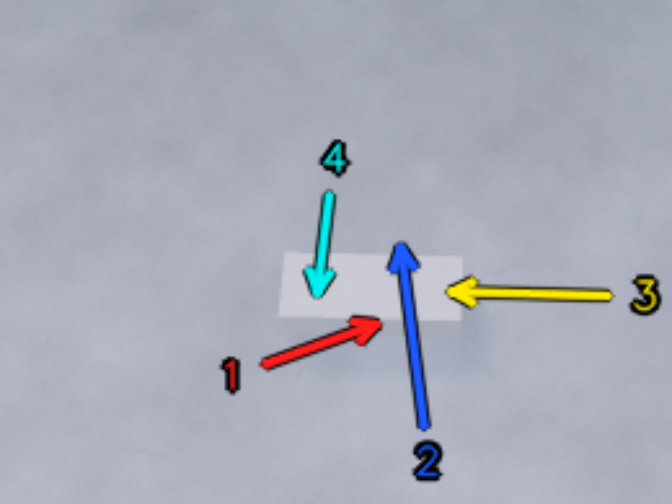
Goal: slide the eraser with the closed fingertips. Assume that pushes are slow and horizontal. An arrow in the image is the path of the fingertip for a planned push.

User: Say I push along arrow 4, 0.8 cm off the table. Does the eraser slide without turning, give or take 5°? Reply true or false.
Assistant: false
